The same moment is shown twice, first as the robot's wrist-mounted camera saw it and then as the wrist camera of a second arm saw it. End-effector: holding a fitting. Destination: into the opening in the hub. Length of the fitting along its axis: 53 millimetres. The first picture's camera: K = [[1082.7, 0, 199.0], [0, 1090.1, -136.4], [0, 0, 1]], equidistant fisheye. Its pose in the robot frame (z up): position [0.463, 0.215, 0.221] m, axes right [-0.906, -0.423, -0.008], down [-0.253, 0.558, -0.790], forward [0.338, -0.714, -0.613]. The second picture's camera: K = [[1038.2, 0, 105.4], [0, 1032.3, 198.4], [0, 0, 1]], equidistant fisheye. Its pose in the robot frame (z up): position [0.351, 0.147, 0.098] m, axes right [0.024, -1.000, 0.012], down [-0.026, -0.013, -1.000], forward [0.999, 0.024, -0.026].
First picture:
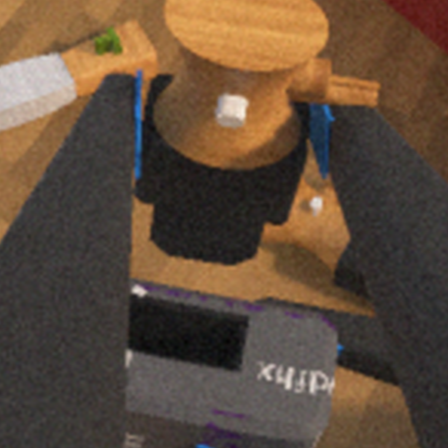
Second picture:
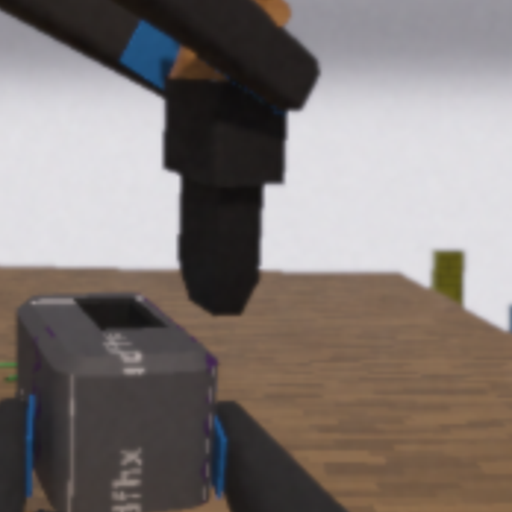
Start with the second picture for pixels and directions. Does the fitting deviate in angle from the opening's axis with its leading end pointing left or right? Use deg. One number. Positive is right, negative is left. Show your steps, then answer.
Leading end at (214,307)
30 mm back along its center line: (223,102)
If it were straight, that would be at (223,102)
The difference has a component of 0.0 px right
At about 7.02 px/mm, that's 0.0 / 7.02 = 0.0 mm
Its back end leans asin(0.0 / 30) = 0° that way
Answer: 0

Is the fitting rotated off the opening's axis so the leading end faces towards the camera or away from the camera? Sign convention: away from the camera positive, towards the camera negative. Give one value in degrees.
0

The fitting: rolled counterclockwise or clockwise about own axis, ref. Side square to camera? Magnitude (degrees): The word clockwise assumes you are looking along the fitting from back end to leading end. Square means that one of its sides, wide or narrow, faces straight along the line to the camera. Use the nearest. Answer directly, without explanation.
counterclockwise, 22 degrees

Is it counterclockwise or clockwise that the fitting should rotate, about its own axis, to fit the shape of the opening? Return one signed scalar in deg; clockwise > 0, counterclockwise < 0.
2

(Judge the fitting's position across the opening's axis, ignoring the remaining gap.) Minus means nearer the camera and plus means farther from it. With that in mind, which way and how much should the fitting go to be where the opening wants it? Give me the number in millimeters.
-4.1 mm

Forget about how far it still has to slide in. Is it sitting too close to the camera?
No

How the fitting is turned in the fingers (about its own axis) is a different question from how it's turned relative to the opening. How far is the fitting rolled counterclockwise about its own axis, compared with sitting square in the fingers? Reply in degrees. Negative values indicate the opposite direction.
-9

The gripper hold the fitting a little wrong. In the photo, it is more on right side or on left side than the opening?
Right side

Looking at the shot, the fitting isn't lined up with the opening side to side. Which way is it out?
Right

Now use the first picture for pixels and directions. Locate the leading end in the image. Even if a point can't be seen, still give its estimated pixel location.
(201,249)

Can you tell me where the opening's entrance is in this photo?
(182,332)

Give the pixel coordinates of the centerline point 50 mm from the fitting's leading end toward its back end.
(243,35)

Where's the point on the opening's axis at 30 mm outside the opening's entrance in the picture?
(203,227)

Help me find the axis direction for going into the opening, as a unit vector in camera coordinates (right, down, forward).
[-0.10, 0.77, 0.63]

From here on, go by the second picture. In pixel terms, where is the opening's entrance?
(117,312)

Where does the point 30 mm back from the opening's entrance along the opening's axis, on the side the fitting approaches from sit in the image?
(123,101)

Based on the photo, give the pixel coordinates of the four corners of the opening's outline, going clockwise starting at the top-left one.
(77,299), (129,297), (161,326), (104,328)

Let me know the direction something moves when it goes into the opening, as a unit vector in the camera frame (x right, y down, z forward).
[-0.03, 0.99, 0.14]

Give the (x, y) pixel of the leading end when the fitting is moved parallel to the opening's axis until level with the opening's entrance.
(214,308)

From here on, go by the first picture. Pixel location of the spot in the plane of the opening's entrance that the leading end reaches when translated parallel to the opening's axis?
(201,249)
